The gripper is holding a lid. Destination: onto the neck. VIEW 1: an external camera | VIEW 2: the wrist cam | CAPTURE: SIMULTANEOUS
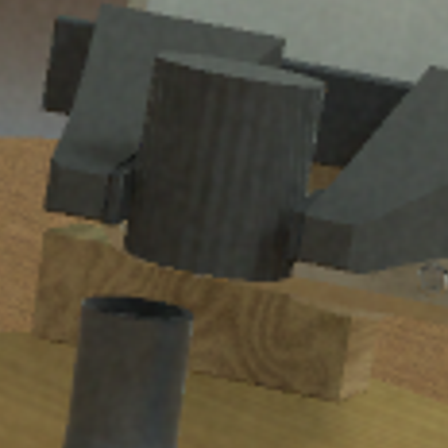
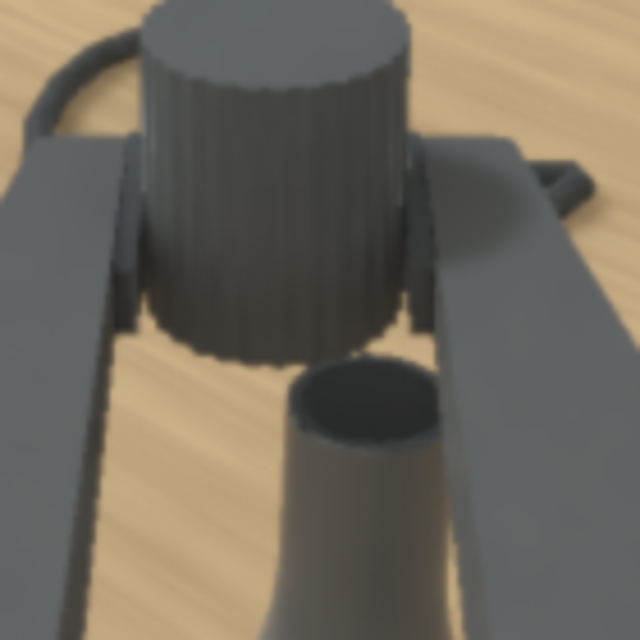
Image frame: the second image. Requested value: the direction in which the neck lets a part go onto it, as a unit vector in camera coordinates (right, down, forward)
[-0.04, 0.93, 0.36]

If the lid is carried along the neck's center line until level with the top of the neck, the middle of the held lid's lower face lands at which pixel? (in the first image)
(198, 321)

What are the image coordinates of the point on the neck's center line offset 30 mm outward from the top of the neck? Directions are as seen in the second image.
(396, 23)

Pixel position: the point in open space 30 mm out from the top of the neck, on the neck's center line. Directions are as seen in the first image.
(173, 39)

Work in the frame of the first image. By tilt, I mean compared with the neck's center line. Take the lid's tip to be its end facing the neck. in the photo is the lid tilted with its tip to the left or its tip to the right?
left

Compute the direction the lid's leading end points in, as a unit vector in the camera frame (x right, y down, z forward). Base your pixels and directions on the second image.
[0.00, 0.93, 0.36]

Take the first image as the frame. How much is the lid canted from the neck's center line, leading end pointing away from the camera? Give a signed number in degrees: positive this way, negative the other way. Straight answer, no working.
0

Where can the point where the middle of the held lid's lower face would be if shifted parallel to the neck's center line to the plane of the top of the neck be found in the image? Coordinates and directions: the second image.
(271, 374)

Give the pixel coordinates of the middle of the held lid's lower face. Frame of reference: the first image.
(206, 262)

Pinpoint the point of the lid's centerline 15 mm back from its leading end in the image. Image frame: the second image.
(275, 110)

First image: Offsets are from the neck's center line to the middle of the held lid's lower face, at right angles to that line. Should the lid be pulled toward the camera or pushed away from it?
pushed

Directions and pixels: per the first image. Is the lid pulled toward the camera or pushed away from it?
pulled

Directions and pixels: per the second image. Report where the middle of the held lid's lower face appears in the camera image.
(275, 295)

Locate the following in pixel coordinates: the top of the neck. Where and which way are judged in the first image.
(138, 307)

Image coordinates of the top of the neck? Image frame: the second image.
(373, 399)

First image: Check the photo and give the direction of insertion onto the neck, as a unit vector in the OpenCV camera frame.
[-0.13, 0.96, 0.24]

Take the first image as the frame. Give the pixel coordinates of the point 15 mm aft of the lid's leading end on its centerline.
(230, 127)
